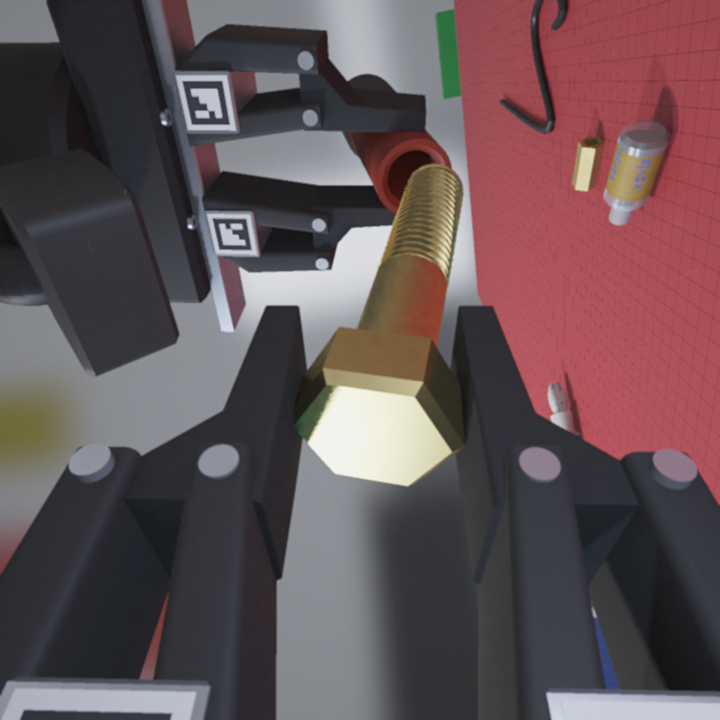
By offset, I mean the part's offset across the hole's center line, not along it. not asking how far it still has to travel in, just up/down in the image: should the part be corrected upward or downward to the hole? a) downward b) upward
a
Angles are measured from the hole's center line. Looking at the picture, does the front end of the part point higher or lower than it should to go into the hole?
higher
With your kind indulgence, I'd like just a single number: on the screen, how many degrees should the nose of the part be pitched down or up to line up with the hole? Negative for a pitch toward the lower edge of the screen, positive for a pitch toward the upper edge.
-4°
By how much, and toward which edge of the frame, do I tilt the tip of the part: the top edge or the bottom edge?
4° toward the bottom edge
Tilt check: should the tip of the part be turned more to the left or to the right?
left
